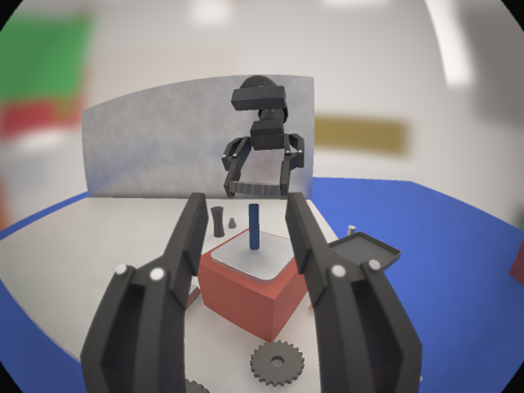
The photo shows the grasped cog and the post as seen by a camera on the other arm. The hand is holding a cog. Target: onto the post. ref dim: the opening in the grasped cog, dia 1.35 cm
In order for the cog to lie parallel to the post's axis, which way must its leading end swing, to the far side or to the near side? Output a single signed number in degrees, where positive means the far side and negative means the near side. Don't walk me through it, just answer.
+10

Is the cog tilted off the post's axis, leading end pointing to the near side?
yes

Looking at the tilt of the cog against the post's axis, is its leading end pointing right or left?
left

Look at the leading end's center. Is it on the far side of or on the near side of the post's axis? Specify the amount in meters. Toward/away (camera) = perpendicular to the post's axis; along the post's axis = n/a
Hard to tell from this view: somewhere between 0.0120 m to the near side and 0.0030 m to the far side. A closer look or another angle would help.
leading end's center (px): [255, 192]
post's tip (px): [253, 204]
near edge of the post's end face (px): [253, 206]
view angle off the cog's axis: 85°
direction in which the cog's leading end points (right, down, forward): [-0.08, 0.99, 0.10]
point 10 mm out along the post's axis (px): [253, 196]
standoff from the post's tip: 0.0136 m
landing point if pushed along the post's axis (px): [255, 204]
